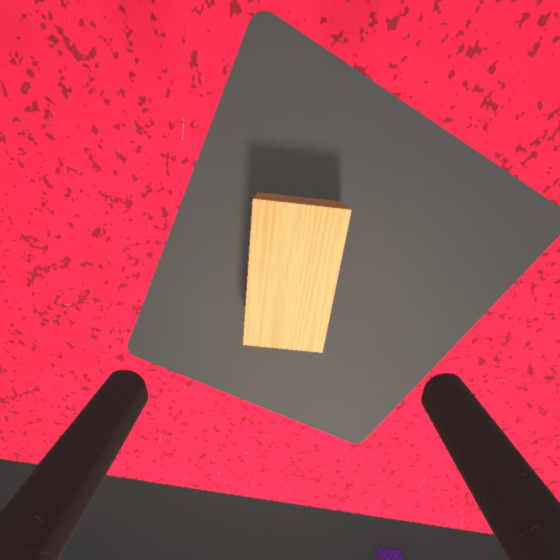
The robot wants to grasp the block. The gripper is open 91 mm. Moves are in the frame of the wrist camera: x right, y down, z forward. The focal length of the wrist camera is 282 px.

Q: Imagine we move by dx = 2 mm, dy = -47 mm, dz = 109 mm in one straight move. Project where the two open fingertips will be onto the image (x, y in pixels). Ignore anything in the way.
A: [221, 264] and [347, 265]

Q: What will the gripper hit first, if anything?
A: Nothing
